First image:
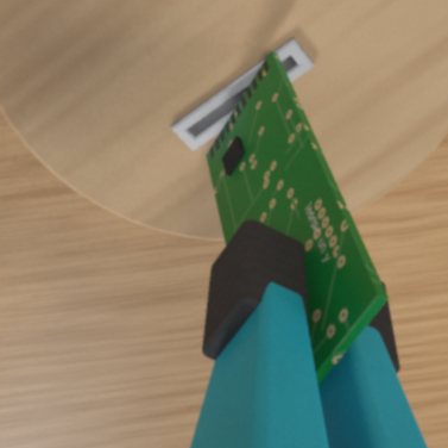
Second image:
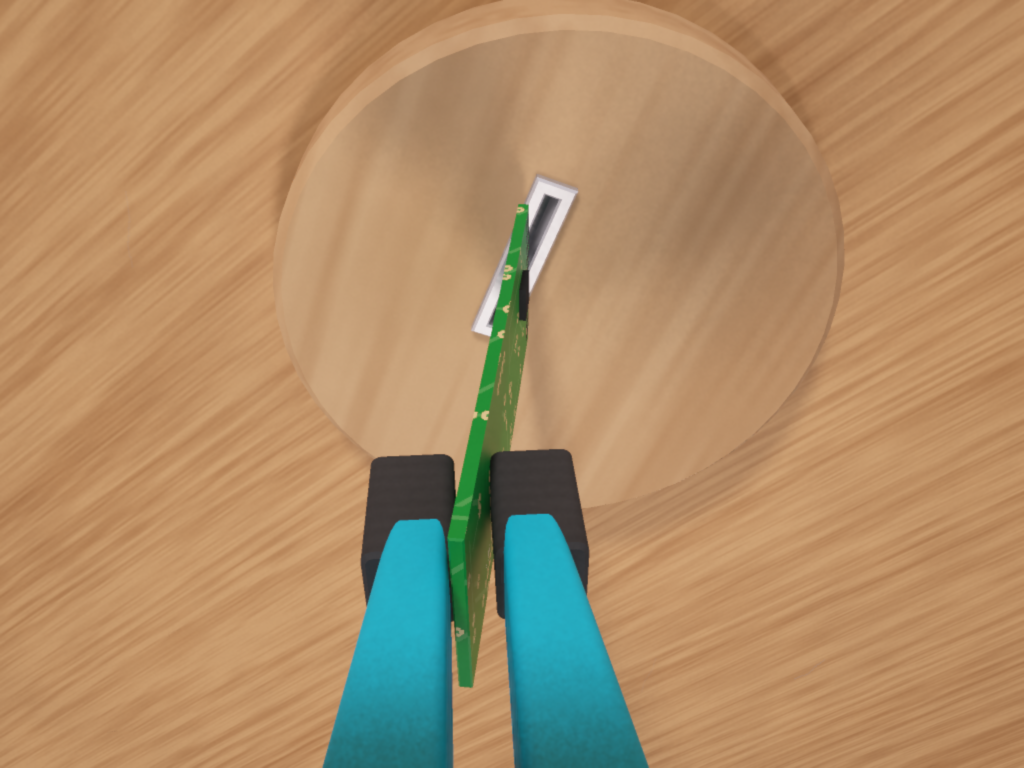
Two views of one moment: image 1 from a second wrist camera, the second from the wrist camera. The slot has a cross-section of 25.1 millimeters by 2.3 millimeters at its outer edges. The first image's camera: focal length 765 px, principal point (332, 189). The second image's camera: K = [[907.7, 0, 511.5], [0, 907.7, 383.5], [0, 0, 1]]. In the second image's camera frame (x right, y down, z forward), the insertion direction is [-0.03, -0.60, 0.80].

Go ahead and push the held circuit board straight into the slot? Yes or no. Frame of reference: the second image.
No. Swing the held circuit board's rear end 7.9° right, pivoting on its tip. Twist it 21.5° clockwise, as seen from its rear end. Then push it straight in.

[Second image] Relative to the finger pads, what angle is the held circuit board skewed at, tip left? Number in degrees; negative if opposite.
-9.6

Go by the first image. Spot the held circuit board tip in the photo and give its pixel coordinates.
(240, 105)

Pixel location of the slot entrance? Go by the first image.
(241, 98)

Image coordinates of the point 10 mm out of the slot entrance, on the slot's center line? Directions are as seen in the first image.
(242, 122)

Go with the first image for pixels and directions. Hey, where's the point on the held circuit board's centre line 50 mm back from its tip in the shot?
(296, 279)

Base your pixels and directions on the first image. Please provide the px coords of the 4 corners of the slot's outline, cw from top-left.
(187, 130), (291, 55), (298, 64), (194, 138)

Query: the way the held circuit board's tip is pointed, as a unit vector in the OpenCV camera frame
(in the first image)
[-0.25, -0.56, 0.79]

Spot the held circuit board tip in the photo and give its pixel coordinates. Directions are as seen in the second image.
(523, 273)

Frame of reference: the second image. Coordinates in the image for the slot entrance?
(522, 265)

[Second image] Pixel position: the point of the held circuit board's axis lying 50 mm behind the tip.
(482, 503)

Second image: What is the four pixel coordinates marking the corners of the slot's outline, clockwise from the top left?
(545, 195), (559, 200), (501, 329), (488, 325)

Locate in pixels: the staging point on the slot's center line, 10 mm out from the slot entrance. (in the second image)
(524, 298)

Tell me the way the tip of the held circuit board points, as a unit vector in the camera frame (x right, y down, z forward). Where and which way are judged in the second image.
[0.11, -0.63, 0.77]

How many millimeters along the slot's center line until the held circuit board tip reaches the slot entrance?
3 mm

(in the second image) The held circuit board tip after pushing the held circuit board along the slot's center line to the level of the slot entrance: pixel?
(522, 264)

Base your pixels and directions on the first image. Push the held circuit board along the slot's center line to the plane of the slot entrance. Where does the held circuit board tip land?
(240, 99)
